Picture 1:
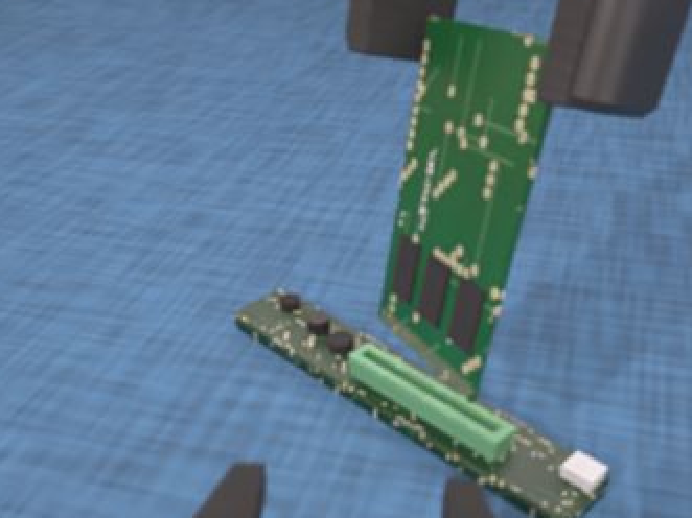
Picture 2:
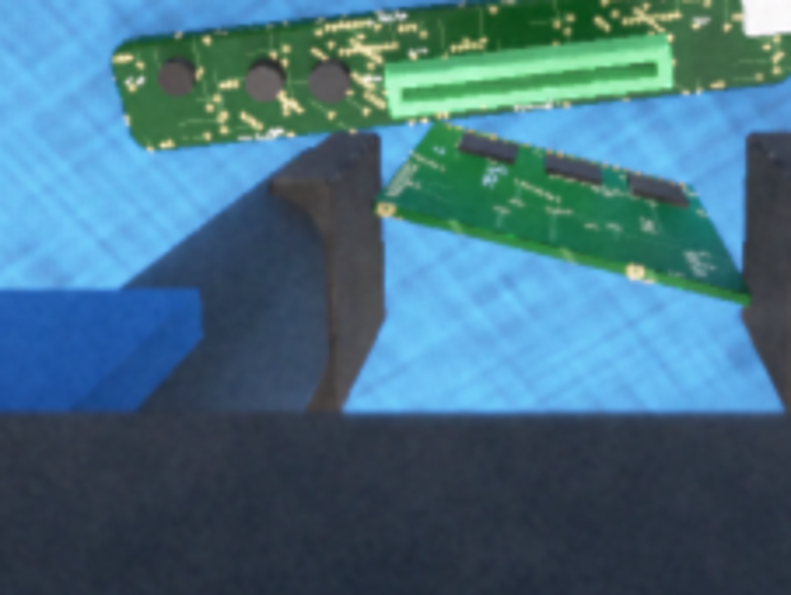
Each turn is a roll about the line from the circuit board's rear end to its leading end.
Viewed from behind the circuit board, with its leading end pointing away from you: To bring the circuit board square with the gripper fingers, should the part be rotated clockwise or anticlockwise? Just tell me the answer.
anticlockwise

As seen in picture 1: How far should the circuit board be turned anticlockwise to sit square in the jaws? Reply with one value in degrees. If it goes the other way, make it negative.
14.3
